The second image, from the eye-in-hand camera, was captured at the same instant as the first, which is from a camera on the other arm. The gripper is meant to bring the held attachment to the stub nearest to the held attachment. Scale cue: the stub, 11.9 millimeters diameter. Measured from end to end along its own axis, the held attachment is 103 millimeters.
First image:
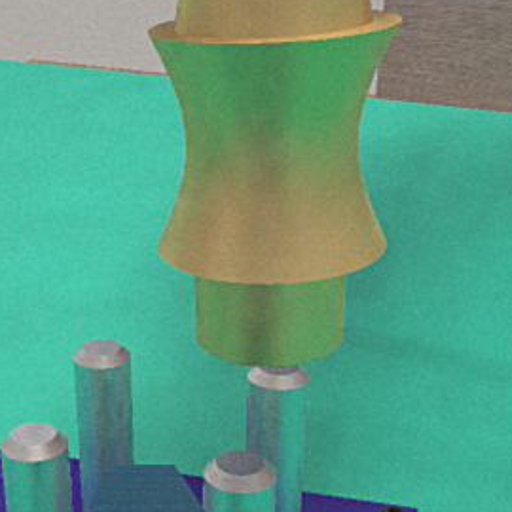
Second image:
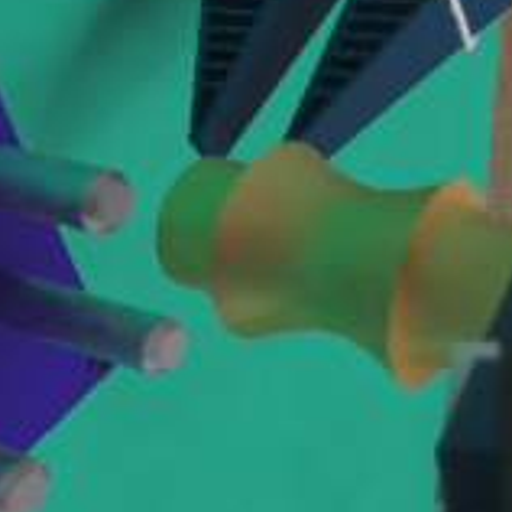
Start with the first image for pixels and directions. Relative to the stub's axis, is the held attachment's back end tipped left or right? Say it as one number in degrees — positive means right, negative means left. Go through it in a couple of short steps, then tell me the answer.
Leading end at (268, 335)
30 mm back along its center line: (270, 137)
If it were straight, that would be at (277, 137)
The difference has a component of 6.3 px left
At about 7.34 px/mm, that's 6.3 / 7.34 = 0.9 mm
Its back end leans asin(0.9 / 30) = 2° that way, so its leading end points right
Answer: -2
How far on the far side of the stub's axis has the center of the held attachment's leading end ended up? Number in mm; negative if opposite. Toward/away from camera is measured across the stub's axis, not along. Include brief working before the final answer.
The first image: leading end at (268, 335), stub at (240, 462)
The second image: leading end at (202, 220), stub at (116, 204)
Let g be the gap along the axis, d the offset away from the first image's camera, and s the offset to the right in the first image
s ≈ 3.7 mm
In the first image it looks 19.4 mm out along the axis: 0.85 g + 0.53 d - 0.01 s = 19.4
In the second image it looks 13.3 mm out along the axis: 0.73 g - 0.38 d - 0.57 s = 13.3
Solving: g = 21.9 mm, d = 1.5 mm
Answer: 1.5
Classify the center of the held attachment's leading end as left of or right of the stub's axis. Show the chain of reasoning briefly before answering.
Leading end at (268, 335), stub at (240, 462)
Gap along the axis ≈ 22.0 mm
Pushed straight on, it lands at (263, 458)
Its miss has a component of 23.1 px right
Scale that way ≈ 6.2 px/mm
Offset = 23.1 / 6.2 = 3.7 mm
Answer: right
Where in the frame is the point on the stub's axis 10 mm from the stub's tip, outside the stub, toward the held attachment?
(241, 408)
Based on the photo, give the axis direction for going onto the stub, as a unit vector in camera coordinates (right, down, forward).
[0.04, 0.88, 0.47]
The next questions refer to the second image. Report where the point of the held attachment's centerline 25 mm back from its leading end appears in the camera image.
(330, 253)
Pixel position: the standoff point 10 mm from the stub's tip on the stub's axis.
(160, 215)
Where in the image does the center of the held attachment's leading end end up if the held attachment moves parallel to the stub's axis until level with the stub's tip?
(101, 196)
